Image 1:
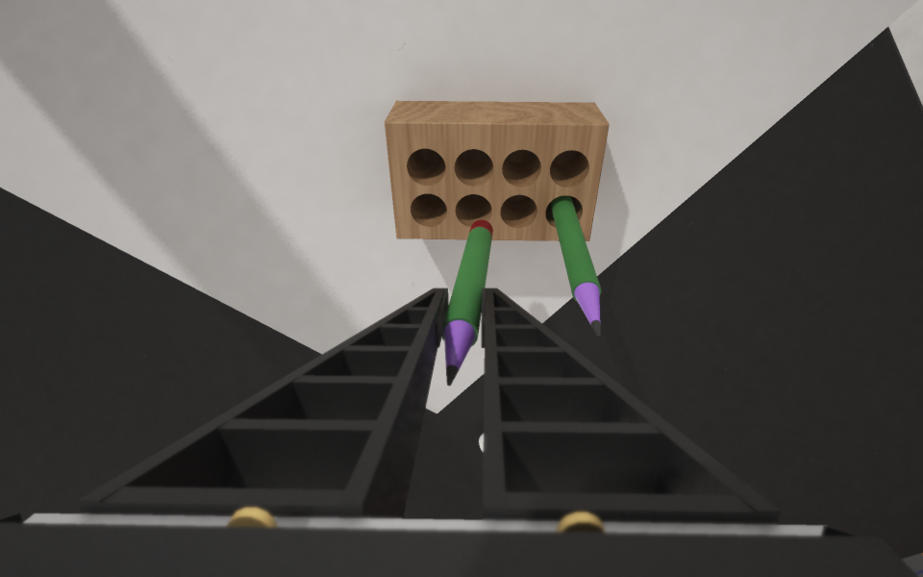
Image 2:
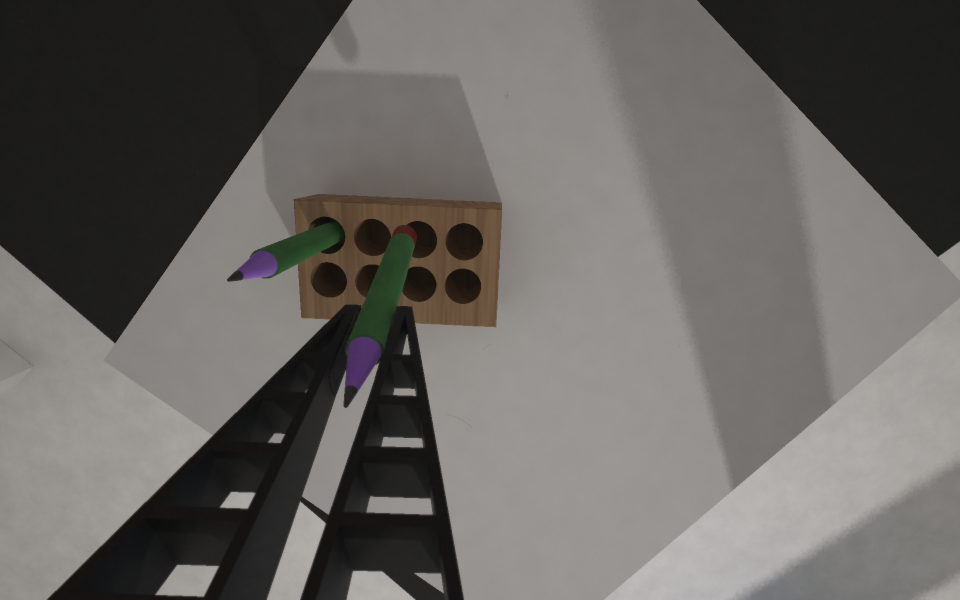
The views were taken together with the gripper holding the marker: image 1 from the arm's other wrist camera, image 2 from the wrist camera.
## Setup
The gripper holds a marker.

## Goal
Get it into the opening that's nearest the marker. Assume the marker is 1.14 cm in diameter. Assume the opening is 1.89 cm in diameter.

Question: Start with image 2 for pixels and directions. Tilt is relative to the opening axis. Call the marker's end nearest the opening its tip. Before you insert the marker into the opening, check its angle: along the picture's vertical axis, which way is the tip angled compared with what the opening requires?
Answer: Up

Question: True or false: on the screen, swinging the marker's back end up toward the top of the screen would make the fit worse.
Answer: False

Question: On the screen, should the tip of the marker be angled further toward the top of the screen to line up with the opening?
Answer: No

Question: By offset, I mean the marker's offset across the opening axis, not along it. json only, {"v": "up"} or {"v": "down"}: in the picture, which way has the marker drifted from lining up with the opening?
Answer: {"v": "up"}

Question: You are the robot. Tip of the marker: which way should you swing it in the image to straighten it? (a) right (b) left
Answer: a

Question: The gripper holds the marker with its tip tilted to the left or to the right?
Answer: The tip is tilted to the left.

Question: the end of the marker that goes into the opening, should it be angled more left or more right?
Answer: right

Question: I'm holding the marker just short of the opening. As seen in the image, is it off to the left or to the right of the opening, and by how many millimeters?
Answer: To the left, 4.1 mm

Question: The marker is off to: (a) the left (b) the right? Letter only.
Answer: a

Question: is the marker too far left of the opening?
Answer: yes
